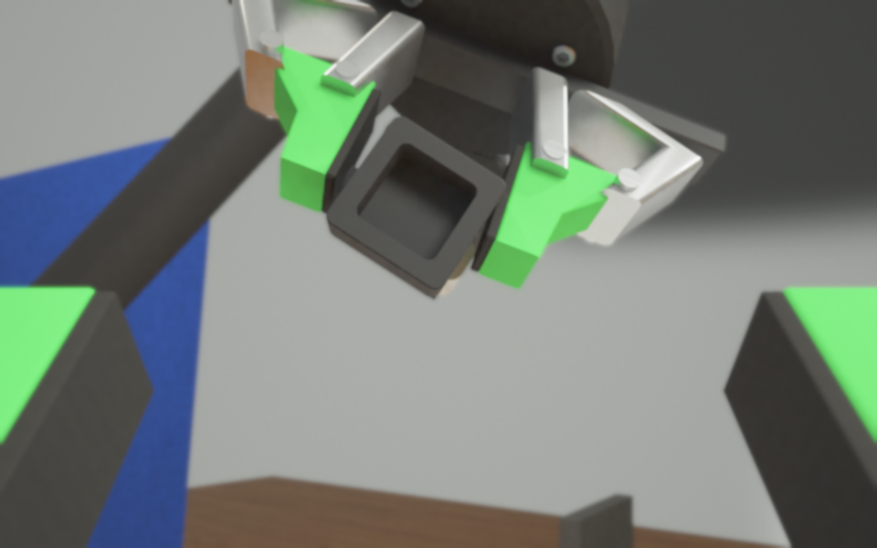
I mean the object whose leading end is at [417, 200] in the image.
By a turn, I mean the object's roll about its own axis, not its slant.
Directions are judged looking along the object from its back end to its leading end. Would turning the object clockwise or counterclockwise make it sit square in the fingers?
Clockwise
